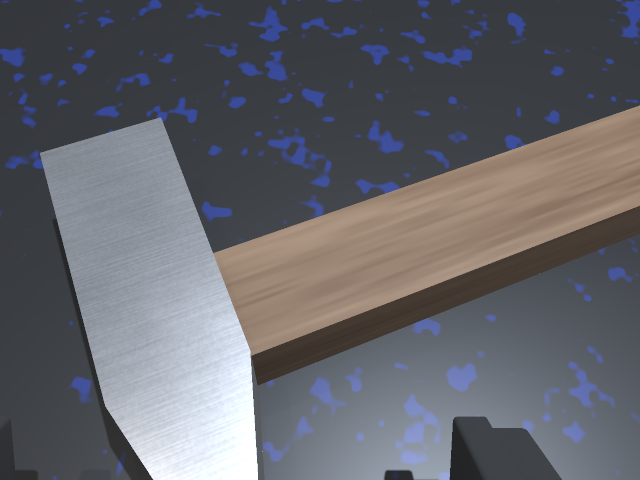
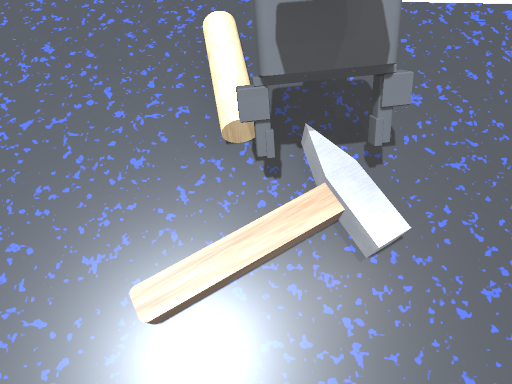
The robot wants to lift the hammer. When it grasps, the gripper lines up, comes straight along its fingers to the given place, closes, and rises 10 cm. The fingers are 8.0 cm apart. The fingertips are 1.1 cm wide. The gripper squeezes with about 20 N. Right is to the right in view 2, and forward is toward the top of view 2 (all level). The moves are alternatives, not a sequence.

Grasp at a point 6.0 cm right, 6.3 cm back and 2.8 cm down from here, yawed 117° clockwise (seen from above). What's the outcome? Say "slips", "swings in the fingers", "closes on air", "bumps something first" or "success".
slips

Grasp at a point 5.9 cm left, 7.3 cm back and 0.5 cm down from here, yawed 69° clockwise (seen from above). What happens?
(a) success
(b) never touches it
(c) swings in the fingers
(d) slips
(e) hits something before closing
b
